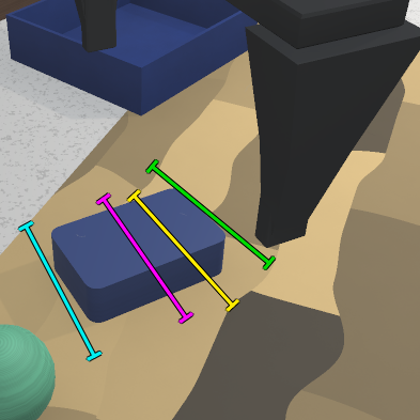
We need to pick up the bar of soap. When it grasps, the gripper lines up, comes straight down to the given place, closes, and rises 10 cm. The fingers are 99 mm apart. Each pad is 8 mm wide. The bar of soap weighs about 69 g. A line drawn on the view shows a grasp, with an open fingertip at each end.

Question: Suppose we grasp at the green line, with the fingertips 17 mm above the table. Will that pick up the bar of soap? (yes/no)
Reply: no
